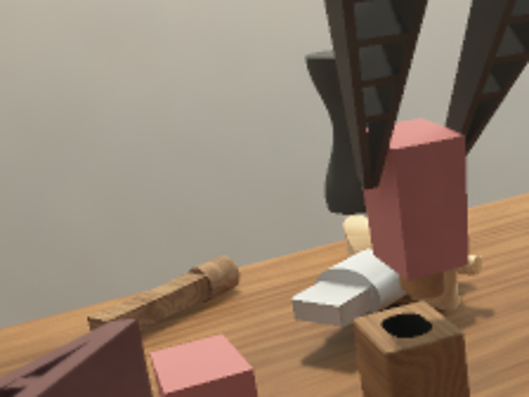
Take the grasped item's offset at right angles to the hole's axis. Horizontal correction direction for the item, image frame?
left
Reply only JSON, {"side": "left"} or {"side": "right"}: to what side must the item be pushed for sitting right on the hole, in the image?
{"side": "left"}
